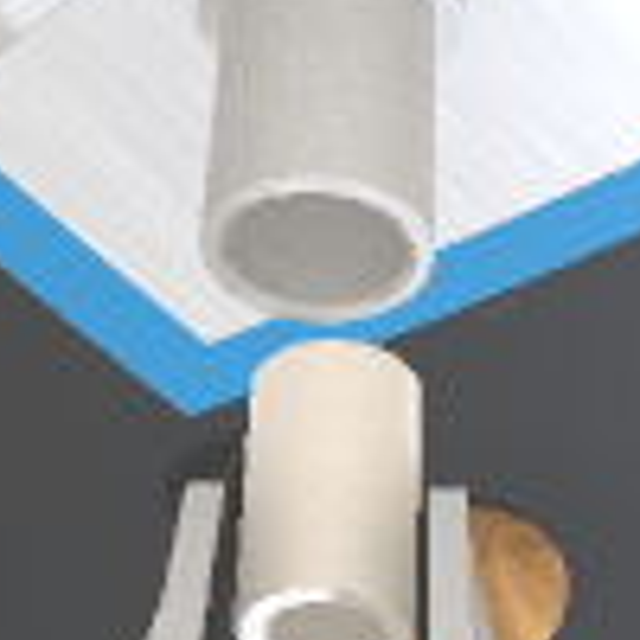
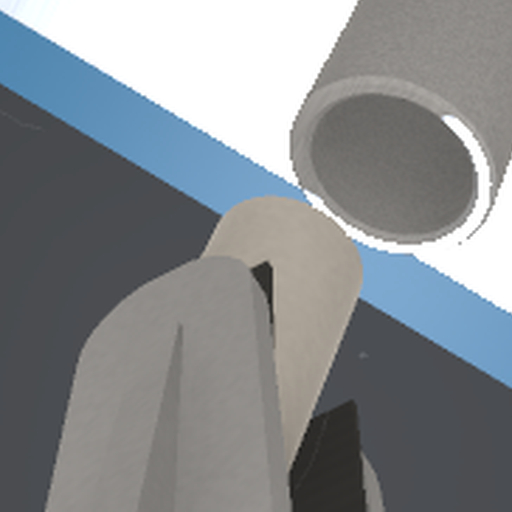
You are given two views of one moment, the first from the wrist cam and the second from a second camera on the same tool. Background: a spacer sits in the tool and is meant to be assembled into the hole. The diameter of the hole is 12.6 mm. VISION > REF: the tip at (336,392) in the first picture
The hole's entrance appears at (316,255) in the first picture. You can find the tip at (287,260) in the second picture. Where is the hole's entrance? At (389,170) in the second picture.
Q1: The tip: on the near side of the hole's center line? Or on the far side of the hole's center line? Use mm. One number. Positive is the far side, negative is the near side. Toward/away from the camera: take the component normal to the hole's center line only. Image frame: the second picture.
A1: +6.7

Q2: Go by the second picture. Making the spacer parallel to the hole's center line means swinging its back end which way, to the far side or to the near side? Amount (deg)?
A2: far side, 2 deg

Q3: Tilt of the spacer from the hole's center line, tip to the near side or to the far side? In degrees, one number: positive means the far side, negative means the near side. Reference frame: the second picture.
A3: +2
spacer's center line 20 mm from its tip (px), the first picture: (325,622)
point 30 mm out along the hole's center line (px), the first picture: (298,613)
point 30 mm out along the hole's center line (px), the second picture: (255,462)
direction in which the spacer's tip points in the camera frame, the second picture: [0.29, -0.41, 0.86]
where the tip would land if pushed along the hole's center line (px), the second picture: (313,207)
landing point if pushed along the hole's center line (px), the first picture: (339,323)
